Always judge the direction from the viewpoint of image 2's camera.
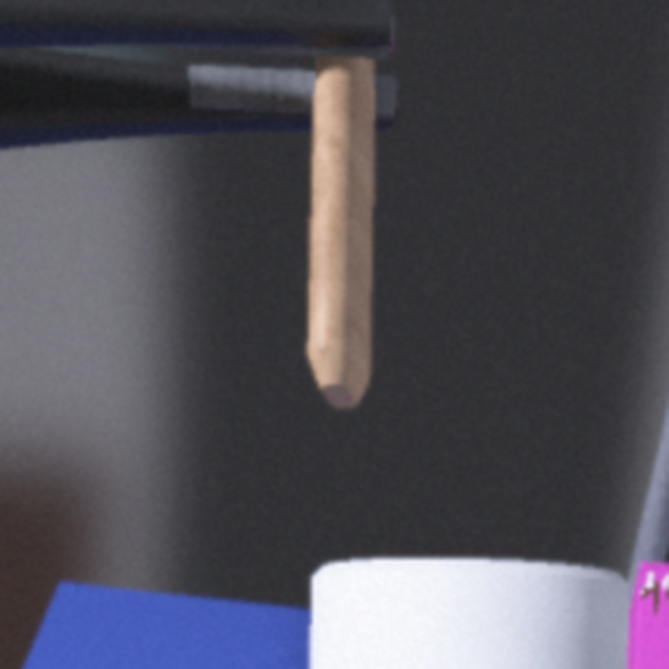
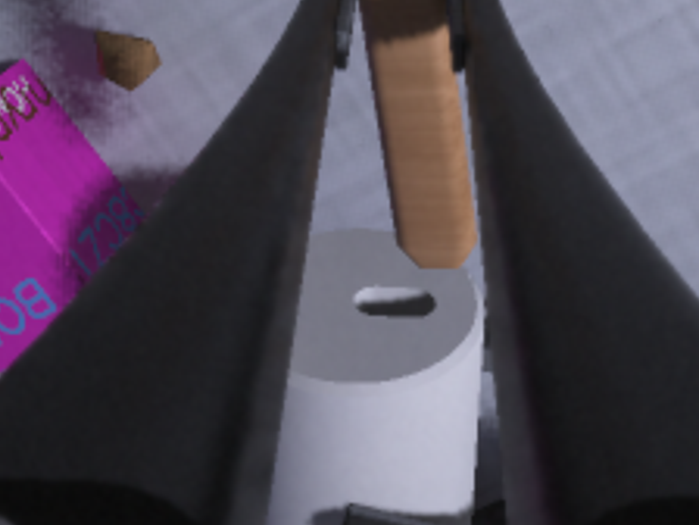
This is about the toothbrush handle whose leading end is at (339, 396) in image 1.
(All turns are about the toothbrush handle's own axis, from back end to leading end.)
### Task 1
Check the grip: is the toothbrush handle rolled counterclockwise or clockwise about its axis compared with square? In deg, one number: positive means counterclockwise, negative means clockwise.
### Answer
-12

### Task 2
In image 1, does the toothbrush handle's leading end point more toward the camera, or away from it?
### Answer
Toward
